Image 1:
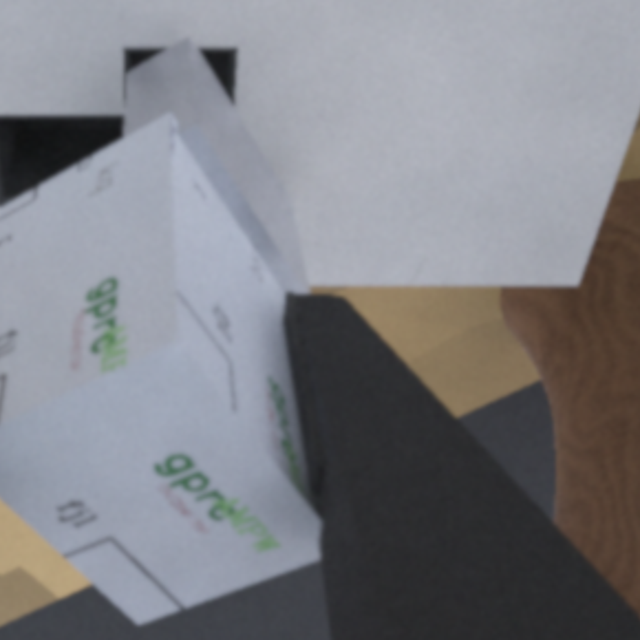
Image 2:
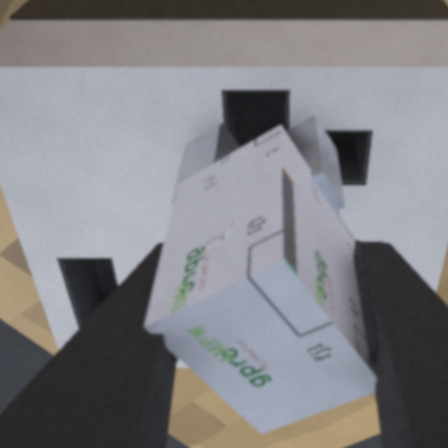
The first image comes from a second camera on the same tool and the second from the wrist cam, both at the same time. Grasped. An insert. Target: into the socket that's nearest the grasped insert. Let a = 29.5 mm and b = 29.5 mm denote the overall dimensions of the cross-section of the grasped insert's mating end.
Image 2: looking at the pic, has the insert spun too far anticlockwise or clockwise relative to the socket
anticlockwise
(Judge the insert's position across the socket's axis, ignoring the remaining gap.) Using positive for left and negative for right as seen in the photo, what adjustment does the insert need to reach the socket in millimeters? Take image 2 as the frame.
-6 mm
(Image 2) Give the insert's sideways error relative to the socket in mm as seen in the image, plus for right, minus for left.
-6 mm
